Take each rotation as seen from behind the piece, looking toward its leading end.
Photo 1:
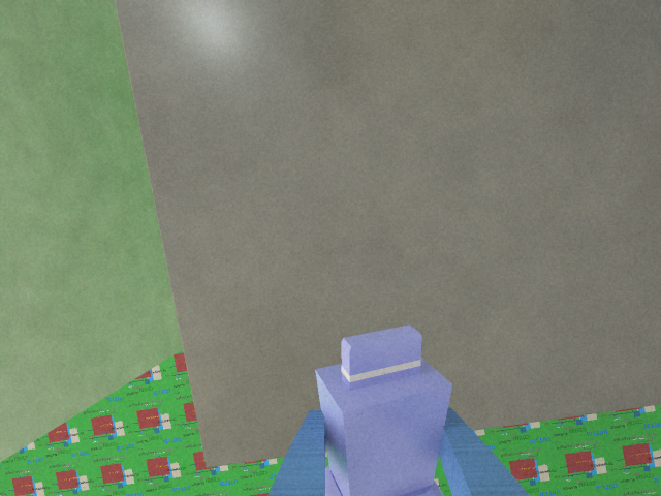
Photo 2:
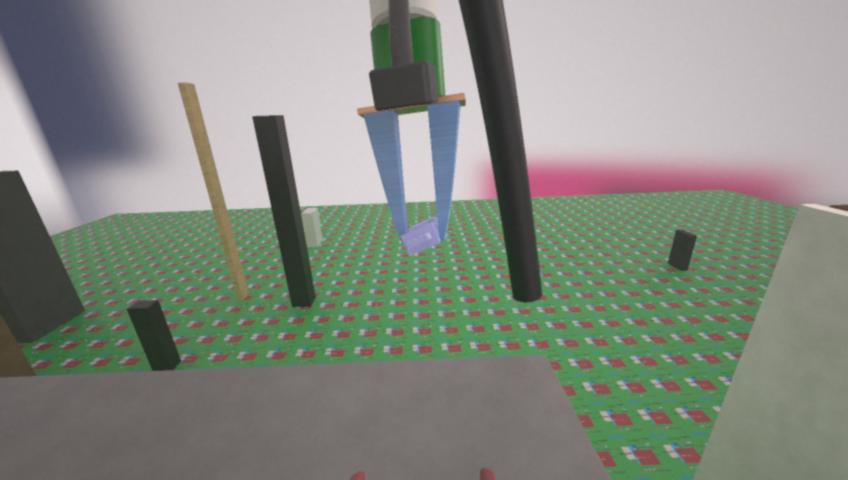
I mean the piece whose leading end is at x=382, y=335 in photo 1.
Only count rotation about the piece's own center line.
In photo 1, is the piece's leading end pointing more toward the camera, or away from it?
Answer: toward
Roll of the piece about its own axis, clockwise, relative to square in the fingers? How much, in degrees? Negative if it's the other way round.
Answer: 20
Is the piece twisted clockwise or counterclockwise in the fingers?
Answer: clockwise
